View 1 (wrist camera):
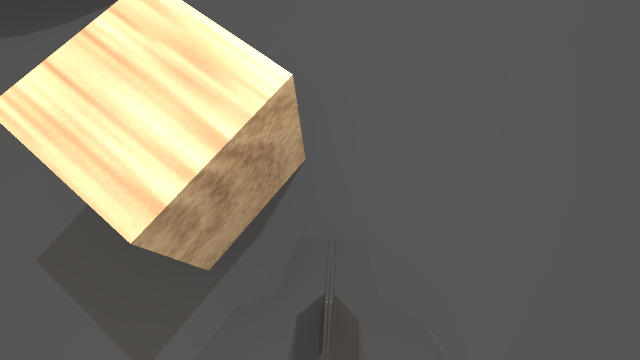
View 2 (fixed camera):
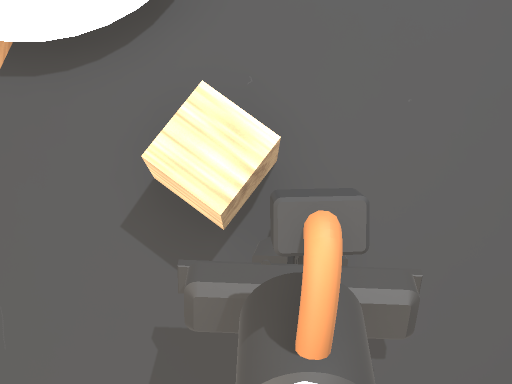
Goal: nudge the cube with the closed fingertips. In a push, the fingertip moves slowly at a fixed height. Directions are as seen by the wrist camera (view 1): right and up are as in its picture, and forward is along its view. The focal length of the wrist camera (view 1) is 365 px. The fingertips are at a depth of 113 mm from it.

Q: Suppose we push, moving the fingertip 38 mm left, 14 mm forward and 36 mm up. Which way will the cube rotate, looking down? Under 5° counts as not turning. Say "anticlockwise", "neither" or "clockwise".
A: anticlockwise
